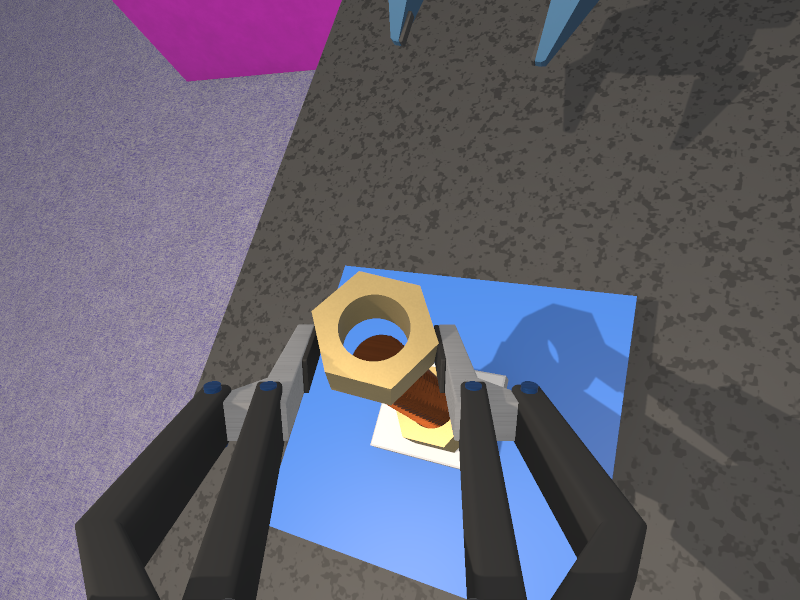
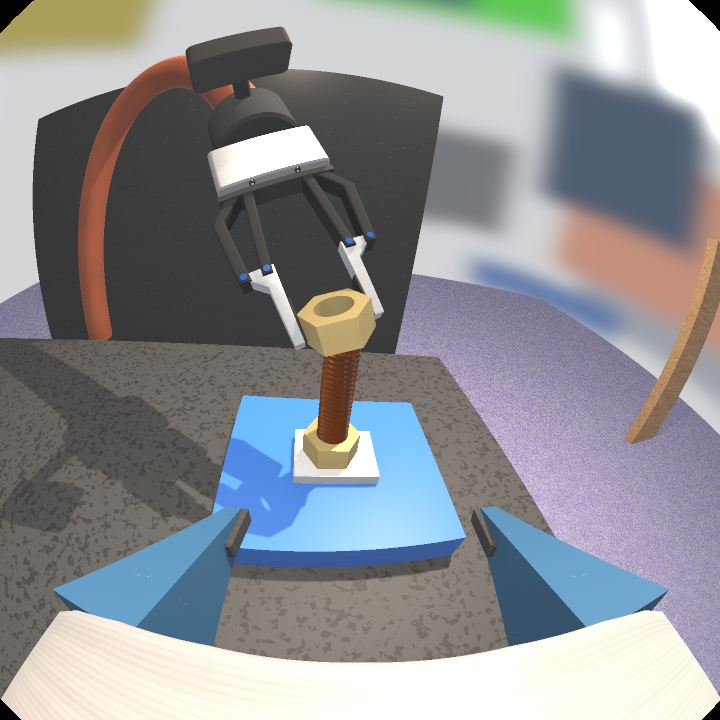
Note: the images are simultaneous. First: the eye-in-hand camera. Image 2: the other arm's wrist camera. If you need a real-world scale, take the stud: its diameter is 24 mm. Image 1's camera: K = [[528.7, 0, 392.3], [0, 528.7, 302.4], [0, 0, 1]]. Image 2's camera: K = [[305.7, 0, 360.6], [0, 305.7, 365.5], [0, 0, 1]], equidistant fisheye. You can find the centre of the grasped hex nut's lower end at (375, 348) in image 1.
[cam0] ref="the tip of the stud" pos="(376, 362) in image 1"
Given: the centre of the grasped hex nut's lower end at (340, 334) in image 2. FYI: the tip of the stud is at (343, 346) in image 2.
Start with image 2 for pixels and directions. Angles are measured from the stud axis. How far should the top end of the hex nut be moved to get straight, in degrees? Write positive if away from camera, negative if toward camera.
+10°
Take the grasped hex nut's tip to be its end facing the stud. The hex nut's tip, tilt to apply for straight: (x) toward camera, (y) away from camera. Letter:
x
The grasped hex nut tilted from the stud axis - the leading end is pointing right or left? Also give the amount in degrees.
18 degrees right
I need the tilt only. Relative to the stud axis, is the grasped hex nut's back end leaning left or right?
Left
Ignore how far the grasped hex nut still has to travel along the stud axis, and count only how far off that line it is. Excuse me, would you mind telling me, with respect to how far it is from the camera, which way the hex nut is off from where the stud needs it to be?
Too near the camera
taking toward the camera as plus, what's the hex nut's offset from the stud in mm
+3.4 mm
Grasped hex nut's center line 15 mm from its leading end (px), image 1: (374, 333)
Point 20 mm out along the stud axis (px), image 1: (355, 346)
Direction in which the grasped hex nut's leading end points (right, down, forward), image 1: [0.00, 0.43, 0.90]
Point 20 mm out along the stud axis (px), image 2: (346, 316)
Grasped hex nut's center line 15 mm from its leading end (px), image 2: (335, 313)
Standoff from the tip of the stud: 0.0092 m
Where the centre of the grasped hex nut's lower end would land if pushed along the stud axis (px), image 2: (339, 348)
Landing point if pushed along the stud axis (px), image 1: (385, 355)
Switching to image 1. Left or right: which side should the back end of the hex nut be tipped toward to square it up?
Left
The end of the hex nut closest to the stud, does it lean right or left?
It leans left.
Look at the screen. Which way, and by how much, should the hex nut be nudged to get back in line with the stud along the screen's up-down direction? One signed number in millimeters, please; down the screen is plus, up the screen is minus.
+2.2 mm
